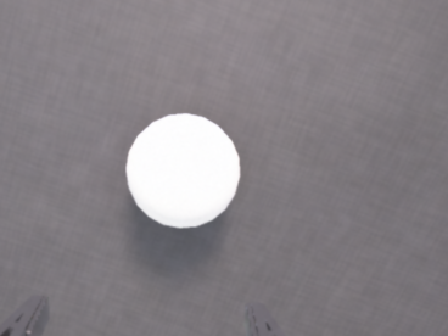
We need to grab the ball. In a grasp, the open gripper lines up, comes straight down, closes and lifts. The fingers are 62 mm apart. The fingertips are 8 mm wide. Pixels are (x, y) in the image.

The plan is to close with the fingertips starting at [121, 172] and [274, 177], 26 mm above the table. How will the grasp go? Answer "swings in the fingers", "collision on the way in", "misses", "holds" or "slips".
holds
